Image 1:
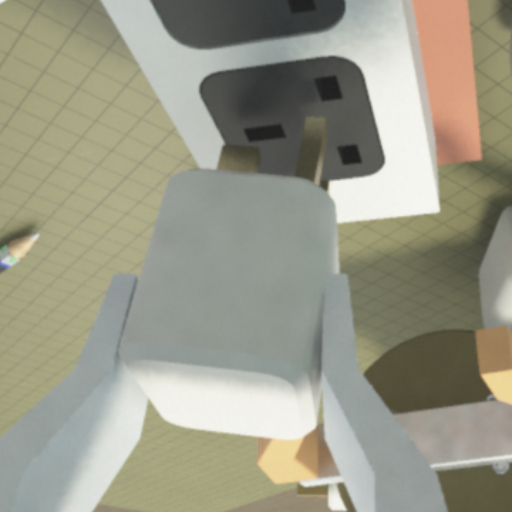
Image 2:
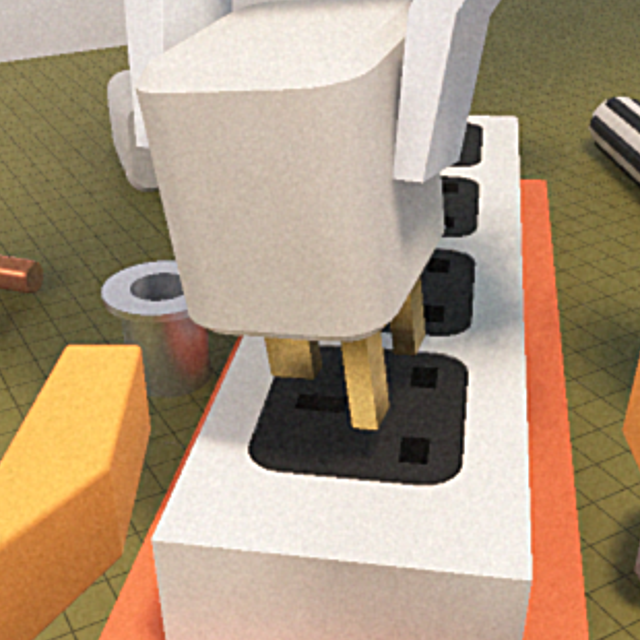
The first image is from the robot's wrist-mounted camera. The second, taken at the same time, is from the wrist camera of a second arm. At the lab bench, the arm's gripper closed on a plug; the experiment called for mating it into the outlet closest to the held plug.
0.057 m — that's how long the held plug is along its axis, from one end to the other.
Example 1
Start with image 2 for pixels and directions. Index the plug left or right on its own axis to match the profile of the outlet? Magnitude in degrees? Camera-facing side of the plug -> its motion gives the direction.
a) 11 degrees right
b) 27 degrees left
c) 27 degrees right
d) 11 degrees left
a

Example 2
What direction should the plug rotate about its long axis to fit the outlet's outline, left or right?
right

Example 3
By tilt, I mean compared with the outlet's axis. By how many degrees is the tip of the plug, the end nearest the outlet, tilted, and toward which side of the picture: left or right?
7° to the right

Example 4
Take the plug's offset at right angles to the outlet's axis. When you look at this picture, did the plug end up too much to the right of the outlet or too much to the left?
left

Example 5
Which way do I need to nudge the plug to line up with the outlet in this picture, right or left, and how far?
Right, 4.6 mm
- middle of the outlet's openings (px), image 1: (297, 128)
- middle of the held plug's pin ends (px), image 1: (276, 153)
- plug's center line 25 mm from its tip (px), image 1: (255, 252)
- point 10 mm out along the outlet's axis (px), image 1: (295, 164)
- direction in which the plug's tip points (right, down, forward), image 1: [0.12, -0.86, 0.49]
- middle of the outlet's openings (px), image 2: (364, 407)
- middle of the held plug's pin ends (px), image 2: (338, 376)
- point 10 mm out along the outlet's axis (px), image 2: (365, 357)
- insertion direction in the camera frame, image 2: [0.01, 0.83, 0.55]
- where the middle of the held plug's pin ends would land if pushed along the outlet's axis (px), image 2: (338, 405)
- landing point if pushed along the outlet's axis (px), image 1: (277, 132)

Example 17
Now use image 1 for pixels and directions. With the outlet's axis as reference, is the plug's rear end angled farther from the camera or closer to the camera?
farther

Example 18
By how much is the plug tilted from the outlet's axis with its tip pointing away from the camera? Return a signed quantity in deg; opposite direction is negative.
-3

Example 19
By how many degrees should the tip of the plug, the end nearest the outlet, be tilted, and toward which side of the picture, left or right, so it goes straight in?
7° to the left

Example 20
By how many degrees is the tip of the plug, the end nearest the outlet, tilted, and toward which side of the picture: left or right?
7° to the right
